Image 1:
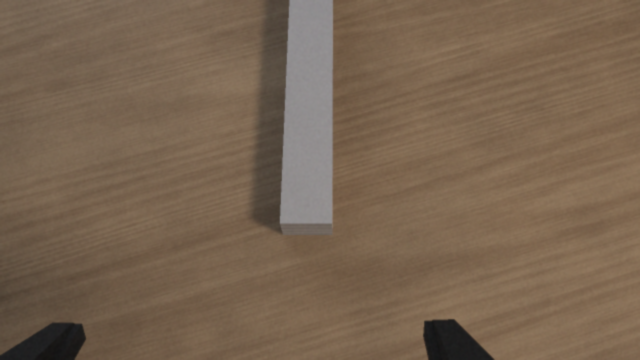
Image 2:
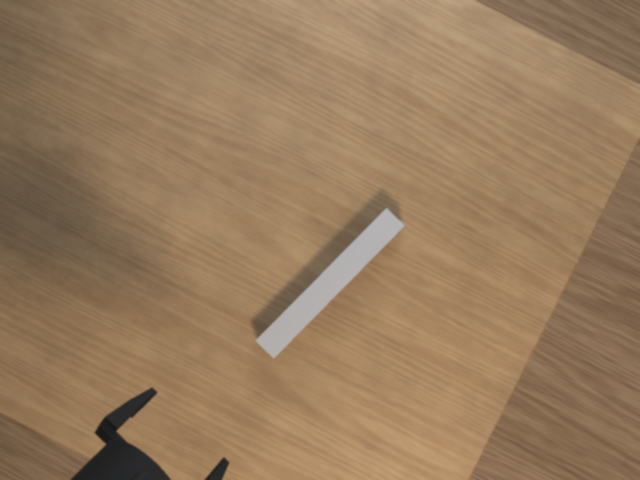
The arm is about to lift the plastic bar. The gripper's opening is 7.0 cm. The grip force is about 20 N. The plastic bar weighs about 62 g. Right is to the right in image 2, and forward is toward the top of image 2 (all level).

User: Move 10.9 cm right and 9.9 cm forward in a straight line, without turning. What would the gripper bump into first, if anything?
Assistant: Nothing
